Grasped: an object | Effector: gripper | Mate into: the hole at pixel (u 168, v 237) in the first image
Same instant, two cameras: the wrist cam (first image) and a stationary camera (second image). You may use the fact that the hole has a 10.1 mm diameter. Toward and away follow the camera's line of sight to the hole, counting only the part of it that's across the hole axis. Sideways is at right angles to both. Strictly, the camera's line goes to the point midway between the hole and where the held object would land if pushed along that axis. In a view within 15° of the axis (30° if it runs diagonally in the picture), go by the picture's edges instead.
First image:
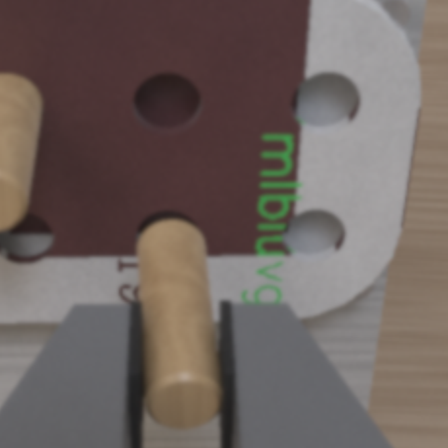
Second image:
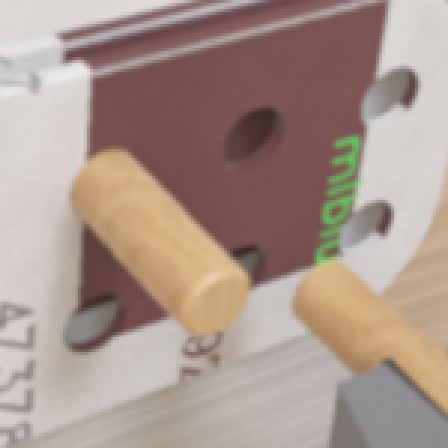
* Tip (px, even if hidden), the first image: (170, 245)
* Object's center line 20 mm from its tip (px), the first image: (178, 336)
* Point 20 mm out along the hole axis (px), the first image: (169, 314)
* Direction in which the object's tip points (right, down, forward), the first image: [-0.05, -0.69, 0.73]
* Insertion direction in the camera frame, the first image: [-0.01, -0.66, 0.75]
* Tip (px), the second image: (317, 286)
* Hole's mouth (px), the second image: (237, 274)
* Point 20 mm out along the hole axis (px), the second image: (320, 358)
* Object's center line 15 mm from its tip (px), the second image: (390, 356)
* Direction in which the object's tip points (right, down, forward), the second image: [-0.59, -0.56, 0.58]
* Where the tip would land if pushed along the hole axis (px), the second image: (246, 218)
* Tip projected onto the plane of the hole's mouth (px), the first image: (169, 183)

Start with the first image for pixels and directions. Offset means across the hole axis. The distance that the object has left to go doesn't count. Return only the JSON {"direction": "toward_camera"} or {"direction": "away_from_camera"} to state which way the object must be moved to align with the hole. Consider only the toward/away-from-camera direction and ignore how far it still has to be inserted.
{"direction": "away_from_camera"}

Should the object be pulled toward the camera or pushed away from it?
pushed

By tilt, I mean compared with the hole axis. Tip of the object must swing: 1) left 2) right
2

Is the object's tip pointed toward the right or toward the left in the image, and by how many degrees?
Toward the left, 2.4°

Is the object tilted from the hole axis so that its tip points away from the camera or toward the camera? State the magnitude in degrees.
Toward, 2.1°

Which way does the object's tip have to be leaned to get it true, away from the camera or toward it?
Away

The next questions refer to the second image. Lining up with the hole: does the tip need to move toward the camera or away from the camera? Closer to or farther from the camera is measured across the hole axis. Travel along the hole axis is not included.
Away

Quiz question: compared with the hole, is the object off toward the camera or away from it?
Toward it
